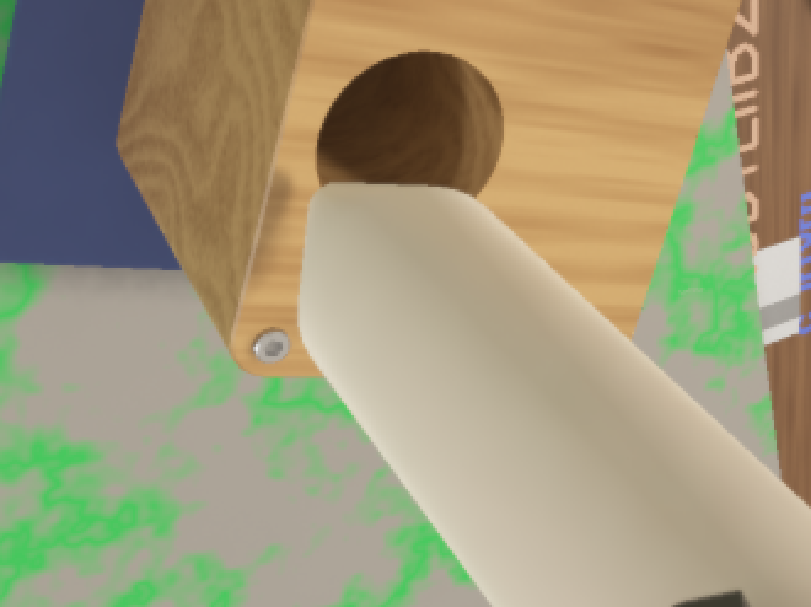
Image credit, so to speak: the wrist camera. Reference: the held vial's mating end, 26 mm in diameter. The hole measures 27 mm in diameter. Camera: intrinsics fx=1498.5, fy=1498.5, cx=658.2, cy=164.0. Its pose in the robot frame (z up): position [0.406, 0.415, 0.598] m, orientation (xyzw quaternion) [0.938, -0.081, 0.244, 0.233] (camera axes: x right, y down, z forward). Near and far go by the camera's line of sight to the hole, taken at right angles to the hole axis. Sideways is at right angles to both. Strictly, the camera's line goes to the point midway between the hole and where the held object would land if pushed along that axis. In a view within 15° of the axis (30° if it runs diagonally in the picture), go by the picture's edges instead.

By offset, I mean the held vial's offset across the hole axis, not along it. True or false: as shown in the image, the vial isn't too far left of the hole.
False

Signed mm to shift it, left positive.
-13.0 mm

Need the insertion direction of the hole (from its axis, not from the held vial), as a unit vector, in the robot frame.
[0.00, 0.00, -1.00]

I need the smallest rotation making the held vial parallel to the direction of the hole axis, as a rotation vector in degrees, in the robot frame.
[0, -2, 0]

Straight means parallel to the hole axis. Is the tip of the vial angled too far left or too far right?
Too far left

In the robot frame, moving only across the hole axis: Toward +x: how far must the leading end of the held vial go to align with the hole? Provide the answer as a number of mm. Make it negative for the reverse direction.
14.7

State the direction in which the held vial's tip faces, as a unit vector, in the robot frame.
[-0.04, 0.00, -1.00]

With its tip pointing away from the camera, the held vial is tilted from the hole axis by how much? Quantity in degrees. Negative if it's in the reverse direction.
-1

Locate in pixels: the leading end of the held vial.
(333, 206)

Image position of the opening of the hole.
(412, 144)

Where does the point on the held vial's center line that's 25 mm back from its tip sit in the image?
(413, 297)

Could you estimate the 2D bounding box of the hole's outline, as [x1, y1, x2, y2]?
[316, 50, 503, 234]

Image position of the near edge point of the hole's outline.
(356, 76)

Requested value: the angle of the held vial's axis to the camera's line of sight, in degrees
33

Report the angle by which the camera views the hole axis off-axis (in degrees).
32

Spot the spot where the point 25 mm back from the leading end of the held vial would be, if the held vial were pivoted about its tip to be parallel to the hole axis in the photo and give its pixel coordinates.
(405, 299)

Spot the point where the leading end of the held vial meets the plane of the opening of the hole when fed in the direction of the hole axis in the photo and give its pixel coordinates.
(308, 174)
